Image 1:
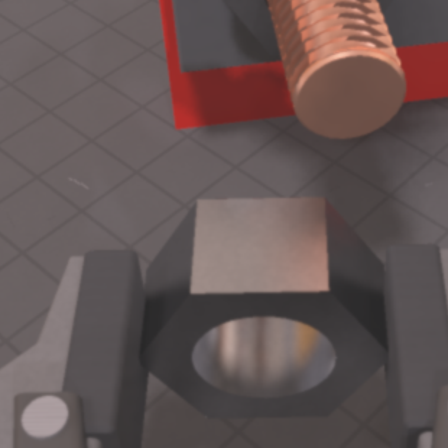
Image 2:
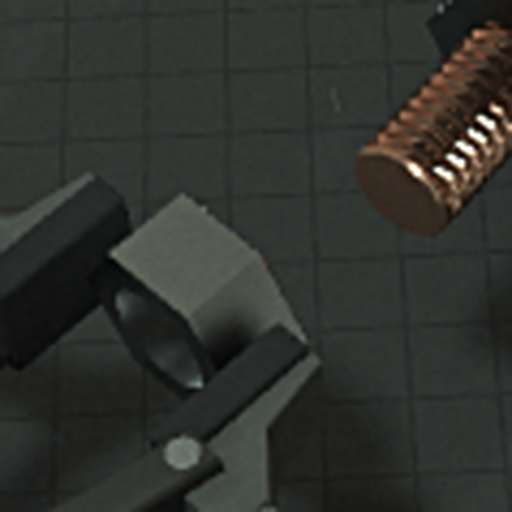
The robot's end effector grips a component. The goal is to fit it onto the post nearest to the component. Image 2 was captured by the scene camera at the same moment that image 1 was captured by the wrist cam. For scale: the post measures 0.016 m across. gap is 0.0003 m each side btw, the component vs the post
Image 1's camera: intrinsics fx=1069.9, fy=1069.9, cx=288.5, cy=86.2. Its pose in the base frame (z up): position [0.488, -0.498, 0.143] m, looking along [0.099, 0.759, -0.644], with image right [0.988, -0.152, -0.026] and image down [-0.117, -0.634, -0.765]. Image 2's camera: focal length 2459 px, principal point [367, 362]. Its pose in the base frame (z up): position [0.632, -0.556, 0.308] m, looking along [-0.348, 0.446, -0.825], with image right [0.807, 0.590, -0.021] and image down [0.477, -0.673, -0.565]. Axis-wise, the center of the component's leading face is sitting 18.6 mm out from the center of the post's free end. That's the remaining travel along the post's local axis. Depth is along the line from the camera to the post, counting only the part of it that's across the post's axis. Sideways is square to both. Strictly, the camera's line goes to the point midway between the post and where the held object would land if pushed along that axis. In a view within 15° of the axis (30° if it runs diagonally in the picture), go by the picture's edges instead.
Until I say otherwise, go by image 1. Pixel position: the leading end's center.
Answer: [265, 264]
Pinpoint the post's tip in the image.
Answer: [350, 98]
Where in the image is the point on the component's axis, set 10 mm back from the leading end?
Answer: [264, 332]
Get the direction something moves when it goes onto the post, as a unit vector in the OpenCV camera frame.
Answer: [-0.15, -0.63, 0.76]
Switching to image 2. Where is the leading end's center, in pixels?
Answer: [232, 277]
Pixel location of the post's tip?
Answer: [398, 194]
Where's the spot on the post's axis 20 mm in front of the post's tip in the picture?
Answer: [308, 293]
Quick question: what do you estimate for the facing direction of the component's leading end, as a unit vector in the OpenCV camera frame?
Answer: [0.70, -0.62, 0.35]
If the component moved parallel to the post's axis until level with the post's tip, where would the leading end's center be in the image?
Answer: [314, 189]
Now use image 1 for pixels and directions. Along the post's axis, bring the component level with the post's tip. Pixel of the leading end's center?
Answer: [247, 162]
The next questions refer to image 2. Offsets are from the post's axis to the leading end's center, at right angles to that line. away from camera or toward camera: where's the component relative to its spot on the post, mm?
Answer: away from camera, 15 mm
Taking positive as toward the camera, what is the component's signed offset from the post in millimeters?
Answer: -15 mm
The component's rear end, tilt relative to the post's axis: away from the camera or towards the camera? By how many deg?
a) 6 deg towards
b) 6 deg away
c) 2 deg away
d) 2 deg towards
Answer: b
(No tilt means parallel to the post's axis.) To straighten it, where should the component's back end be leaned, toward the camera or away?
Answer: It should be leaned toward the camera.
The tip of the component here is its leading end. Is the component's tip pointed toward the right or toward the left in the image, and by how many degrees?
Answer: Toward the right, 6°
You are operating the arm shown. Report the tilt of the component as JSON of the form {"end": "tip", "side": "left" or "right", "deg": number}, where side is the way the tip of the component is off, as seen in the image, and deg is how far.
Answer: {"end": "tip", "side": "right", "deg": 6}
